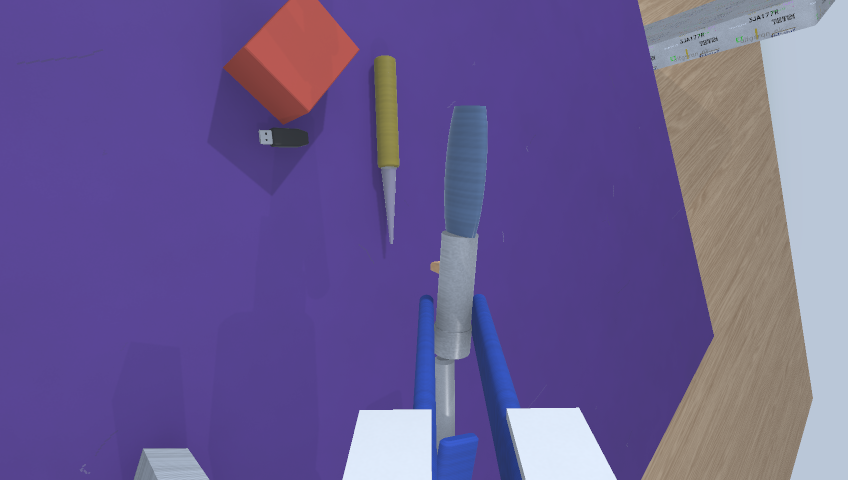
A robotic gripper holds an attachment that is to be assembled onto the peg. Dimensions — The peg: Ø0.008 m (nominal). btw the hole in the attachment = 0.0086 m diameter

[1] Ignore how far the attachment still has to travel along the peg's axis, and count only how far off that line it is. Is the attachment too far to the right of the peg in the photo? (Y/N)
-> Y
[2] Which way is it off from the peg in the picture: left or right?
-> Right
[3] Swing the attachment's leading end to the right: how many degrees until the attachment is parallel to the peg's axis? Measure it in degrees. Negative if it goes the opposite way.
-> 4
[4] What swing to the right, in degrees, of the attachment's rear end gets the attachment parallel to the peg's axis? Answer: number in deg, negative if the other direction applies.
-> -4
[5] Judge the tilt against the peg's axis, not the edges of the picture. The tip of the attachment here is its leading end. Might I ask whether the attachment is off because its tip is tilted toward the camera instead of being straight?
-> No
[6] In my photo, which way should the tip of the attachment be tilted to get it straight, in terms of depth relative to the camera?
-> Toward the camera
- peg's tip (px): [443, 357]
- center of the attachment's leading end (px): [451, 350]
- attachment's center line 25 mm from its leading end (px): [456, 287]
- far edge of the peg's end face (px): [443, 354]
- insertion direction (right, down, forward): [0.02, 0.98, 0.18]
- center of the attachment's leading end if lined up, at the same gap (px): [443, 349]
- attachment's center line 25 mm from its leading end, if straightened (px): [450, 286]
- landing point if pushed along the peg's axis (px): [451, 358]
